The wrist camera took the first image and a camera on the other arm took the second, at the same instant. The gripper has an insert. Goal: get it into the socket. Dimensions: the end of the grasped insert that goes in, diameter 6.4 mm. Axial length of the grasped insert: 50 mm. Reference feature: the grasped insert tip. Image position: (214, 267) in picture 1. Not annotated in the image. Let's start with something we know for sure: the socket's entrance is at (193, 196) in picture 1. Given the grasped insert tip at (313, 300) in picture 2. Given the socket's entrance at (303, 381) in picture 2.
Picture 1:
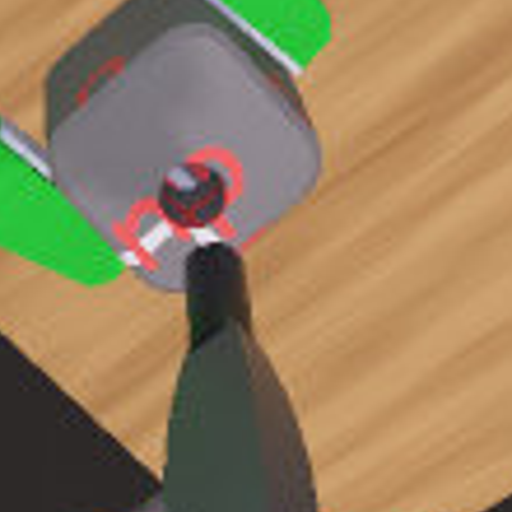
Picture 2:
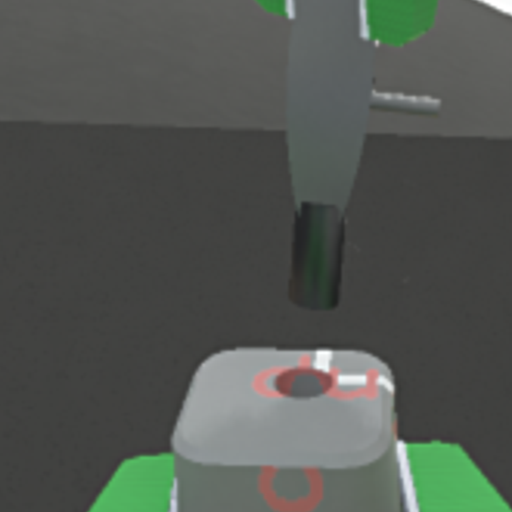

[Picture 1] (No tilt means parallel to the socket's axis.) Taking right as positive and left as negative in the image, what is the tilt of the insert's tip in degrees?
4°
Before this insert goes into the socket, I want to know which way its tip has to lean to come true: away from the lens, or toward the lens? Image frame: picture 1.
Away from the lens
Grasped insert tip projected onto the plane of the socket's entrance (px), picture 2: (317, 366)
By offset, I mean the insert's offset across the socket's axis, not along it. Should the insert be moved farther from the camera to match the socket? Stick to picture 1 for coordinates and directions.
No
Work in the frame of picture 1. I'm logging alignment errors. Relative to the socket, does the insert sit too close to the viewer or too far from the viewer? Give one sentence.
It sits too far from the viewer.
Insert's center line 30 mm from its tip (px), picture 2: (332, 57)
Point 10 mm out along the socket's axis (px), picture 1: (203, 242)
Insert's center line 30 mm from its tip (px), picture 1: (240, 502)
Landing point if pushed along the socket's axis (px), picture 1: (205, 229)
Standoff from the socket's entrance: 8 mm
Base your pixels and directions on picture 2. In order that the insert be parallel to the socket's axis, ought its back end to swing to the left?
Yes
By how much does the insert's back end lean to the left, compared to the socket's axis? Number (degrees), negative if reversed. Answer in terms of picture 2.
-9
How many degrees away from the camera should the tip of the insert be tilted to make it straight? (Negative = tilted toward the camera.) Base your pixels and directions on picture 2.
5°
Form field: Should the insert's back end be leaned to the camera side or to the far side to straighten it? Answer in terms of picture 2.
The back end should be leaned 5° to the camera side.
